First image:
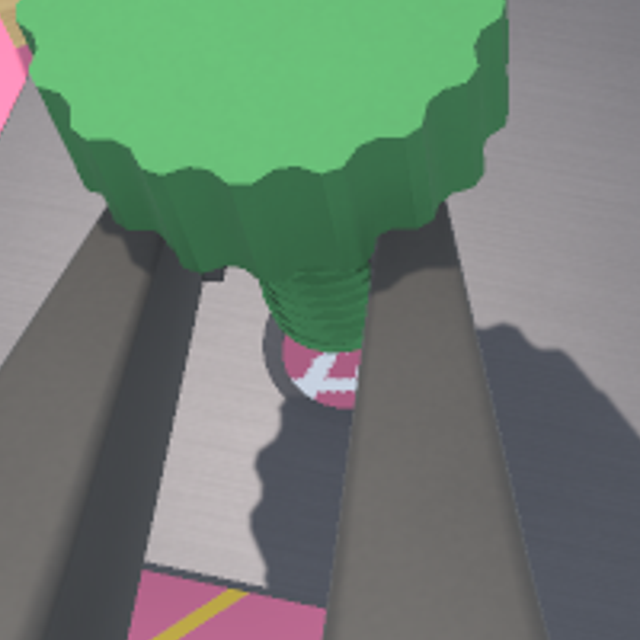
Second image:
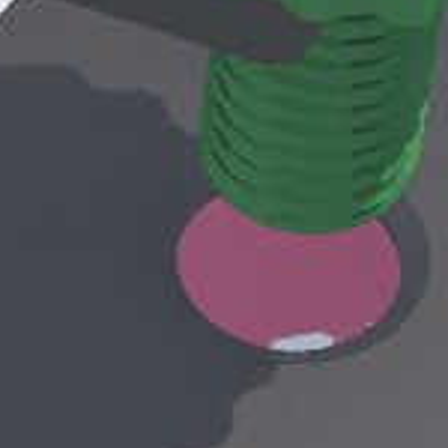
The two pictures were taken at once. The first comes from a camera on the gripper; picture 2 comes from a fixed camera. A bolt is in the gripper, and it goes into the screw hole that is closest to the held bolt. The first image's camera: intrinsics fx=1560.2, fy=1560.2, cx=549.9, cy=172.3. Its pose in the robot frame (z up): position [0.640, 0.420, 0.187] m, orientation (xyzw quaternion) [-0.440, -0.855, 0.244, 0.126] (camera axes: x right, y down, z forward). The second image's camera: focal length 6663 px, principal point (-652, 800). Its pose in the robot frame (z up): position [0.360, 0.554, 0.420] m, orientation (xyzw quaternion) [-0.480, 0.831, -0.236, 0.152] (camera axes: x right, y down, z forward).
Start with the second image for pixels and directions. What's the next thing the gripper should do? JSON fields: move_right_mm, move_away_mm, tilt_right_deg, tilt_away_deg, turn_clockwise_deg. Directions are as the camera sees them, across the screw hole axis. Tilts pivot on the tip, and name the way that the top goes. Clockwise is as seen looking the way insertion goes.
{"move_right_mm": -0.1, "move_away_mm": -0.1, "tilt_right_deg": 0, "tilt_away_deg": 0, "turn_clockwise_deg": 0}

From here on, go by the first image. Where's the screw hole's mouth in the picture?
(353, 337)

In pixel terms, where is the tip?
(340, 289)

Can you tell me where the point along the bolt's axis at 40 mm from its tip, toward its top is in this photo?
(287, 73)

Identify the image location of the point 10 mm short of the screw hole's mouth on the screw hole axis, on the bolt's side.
(343, 297)

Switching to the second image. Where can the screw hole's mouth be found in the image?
(290, 252)

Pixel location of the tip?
(306, 153)

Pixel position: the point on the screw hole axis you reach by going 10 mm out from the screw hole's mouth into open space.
(303, 168)

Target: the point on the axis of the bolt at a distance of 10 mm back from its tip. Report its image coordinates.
(319, 66)

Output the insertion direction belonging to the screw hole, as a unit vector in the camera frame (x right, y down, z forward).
[0.03, 0.54, 0.84]

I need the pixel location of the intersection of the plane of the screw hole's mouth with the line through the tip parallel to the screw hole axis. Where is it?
(291, 251)

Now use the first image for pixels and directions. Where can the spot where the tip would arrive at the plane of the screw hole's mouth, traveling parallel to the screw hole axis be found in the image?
(352, 337)
